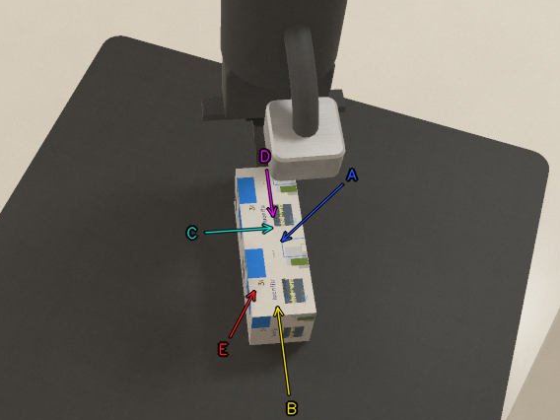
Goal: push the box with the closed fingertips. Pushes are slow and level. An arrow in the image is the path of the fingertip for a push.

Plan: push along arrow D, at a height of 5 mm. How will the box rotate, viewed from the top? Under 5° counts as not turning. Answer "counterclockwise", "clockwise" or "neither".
neither
